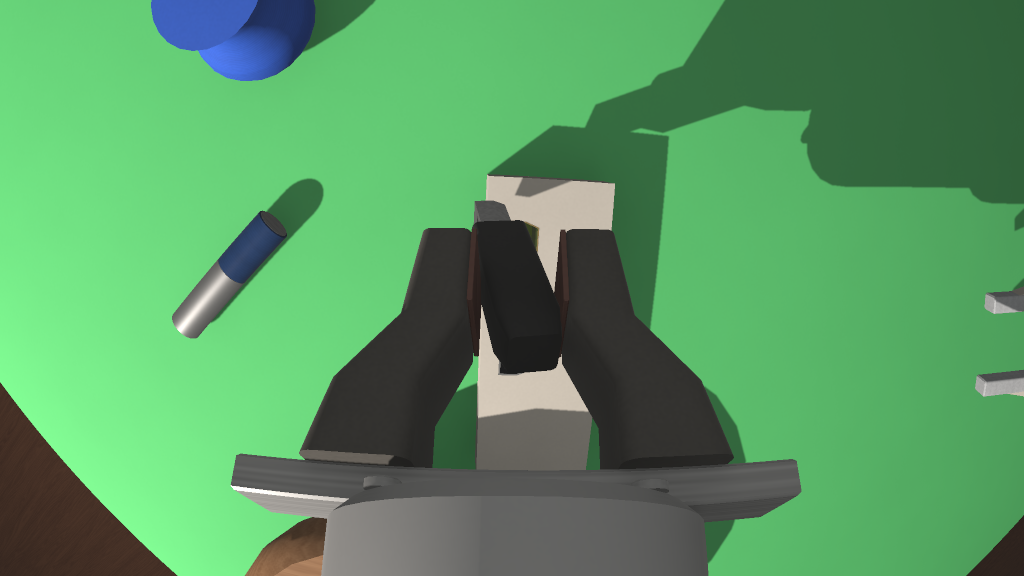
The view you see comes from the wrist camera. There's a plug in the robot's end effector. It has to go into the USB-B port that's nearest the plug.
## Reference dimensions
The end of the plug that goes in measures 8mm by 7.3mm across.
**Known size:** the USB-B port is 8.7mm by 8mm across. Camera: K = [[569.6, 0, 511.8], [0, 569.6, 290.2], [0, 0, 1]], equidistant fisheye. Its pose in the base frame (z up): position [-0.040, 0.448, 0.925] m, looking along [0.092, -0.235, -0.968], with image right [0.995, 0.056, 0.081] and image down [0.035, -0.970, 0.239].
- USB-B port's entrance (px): [521, 239]
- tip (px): [488, 214]
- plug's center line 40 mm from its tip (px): [523, 321]
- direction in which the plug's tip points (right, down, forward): [-0.19, -0.60, 0.78]
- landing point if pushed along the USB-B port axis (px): [487, 211]
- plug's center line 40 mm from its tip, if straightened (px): [498, 239]

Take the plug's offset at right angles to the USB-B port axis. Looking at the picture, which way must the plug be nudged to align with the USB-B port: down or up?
Down

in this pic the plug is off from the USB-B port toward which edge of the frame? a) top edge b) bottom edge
a

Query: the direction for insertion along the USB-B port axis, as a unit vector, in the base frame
[0.00, 0.00, -1.00]

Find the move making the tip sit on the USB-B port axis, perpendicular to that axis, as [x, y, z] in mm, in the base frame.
[9.1, -6.9, 0.0]

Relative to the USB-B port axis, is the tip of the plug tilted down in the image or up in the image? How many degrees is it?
up, 23 degrees

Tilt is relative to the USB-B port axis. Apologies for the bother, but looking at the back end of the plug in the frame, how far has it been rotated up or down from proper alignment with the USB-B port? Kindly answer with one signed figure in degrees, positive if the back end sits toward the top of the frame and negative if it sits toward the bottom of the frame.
-23°

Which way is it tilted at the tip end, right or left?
left

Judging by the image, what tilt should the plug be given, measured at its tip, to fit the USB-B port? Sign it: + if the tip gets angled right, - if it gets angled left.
7°

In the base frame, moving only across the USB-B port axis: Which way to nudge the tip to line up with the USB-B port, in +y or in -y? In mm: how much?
-y, 7 mm

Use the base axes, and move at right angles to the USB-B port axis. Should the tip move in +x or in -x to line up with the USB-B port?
+x

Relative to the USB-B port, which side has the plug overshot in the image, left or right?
Left

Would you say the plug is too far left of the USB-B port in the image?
Yes

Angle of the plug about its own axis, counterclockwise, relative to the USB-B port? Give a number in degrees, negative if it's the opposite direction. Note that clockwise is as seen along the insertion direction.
2
